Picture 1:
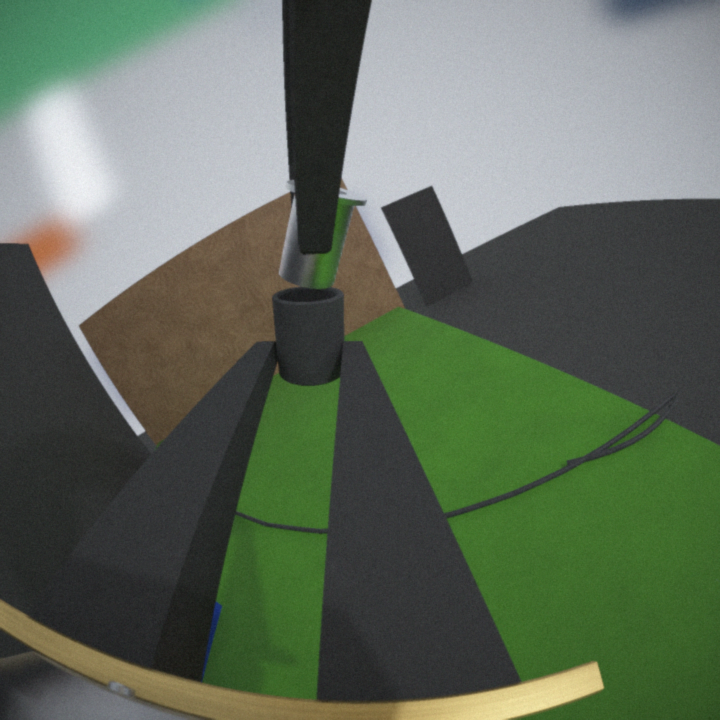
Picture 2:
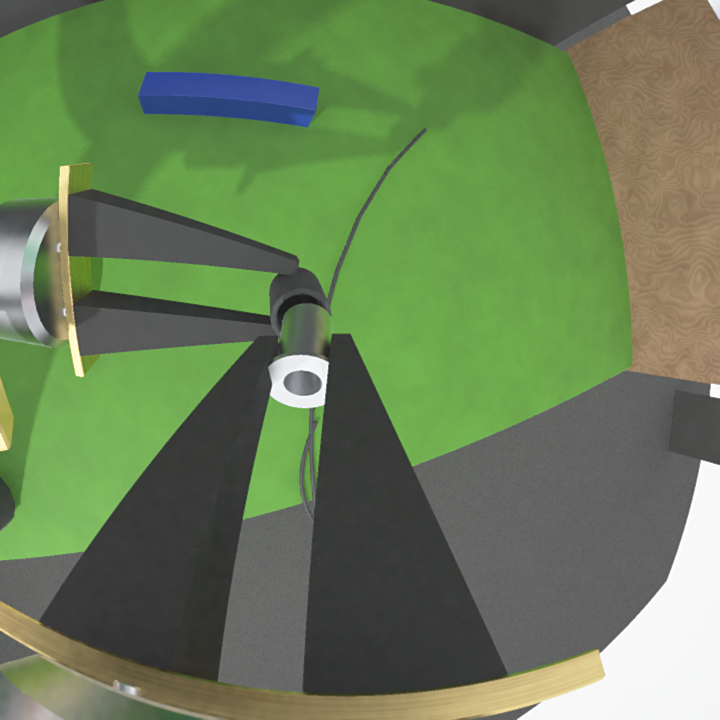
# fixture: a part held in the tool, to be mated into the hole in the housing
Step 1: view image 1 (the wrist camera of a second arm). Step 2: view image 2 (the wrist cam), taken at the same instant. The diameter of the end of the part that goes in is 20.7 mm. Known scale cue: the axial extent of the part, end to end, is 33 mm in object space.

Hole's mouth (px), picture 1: x=307, y=293
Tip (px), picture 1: x=306, y=276
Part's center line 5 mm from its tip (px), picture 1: x=309, y=264
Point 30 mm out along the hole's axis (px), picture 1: x=304, y=211
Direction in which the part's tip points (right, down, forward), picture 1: [-0.26, 0.82, 0.52]
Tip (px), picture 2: x=307, y=323
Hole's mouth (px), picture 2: x=301, y=317
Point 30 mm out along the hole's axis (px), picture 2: x=309, y=353
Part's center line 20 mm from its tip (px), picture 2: x=304, y=357
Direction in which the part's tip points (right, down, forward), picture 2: [-0.05, -0.71, 0.70]
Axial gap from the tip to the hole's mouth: 6 mm
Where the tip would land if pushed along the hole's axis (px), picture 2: x=305, y=317
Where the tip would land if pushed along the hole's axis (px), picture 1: x=307, y=292
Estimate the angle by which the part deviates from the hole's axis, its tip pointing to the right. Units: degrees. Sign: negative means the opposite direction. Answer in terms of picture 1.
-14
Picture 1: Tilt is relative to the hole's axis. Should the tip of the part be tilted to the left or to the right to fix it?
The tip should be tilted to the right.
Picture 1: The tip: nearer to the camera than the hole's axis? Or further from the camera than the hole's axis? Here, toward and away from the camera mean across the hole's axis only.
Further
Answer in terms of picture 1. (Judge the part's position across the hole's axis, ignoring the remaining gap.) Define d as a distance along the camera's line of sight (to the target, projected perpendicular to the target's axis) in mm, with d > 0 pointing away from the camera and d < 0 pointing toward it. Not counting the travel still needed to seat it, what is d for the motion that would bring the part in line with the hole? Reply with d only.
-2
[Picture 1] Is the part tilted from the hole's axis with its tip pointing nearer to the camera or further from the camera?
Further
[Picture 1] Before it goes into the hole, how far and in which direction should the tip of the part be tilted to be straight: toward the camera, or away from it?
10° toward the camera
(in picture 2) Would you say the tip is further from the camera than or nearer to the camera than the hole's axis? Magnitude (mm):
0 mm
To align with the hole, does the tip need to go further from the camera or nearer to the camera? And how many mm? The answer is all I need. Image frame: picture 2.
0 mm
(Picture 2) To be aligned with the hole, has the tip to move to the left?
Yes
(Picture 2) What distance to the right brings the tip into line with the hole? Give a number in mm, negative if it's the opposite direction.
-2
